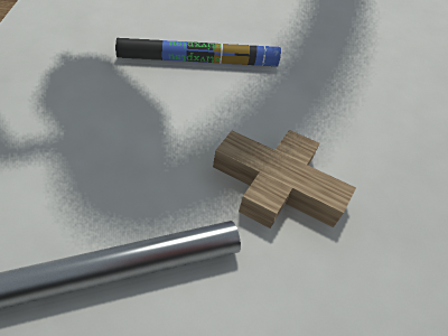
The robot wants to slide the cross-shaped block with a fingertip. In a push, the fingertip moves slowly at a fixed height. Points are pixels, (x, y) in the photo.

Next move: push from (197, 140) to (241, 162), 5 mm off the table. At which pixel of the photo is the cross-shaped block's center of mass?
(280, 176)

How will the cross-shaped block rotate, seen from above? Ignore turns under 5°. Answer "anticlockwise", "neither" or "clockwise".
neither
